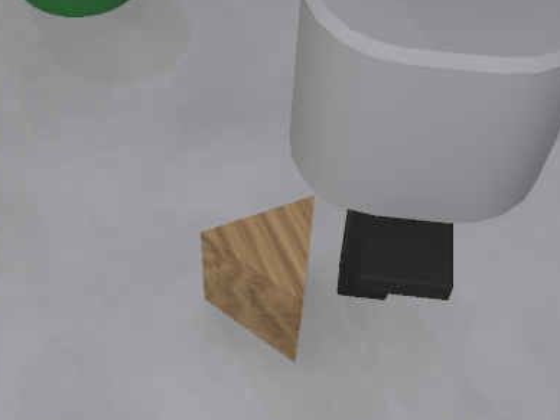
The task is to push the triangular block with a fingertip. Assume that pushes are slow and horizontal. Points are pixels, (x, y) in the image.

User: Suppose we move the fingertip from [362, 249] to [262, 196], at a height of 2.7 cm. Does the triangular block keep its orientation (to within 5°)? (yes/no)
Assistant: no
